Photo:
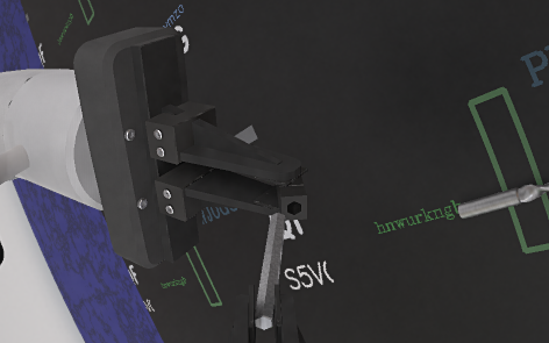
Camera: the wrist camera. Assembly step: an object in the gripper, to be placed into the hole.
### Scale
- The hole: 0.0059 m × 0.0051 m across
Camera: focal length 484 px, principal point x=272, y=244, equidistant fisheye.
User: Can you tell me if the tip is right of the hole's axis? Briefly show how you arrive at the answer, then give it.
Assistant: Tip at x=278, y=218, hole at x=294, y=208
Gap along the axis ≈ 7.8 mm
Pushed straight in, it lands at x=276, y=207
Its miss has a component of 17.2 px left
Scale that way ≈ 2.78 px/mm
Offset = 17.2 / 2.78 = 6.2 mm
Final answer: no

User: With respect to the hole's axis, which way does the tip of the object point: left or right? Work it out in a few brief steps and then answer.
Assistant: Tip at x=278, y=218
50 mm back along its center line: x=263, y=320
If it were straight, that would be at x=294, y=318
The difference has a component of 30.6 px left
At about 3.81 px/mm, that's 30.6 / 3.81 = 8.0 mm
Its tail end leans asin(8.0 / 50) = 9° that way, so its tip points right
Final answer: right

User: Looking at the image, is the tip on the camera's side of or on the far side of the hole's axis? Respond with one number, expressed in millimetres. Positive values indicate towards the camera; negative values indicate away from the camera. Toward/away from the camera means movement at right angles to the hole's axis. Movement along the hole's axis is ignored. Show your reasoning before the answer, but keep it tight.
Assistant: Tip at x=278, y=218, hole at x=294, y=208
Gap along the axis ≈ 7.8 mm
Pushed straight in, it lands at x=276, y=207
Its miss has a component of 4.4 px towards the camera
Scale that way ≈ 2.39 px/mm
Offset = 4.4 / 2.39 = 1.8 mm
Final answer: 1.8
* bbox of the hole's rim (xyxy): [287, 201, 301, 214]
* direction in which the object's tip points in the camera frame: [0.09, -0.58, 0.81]
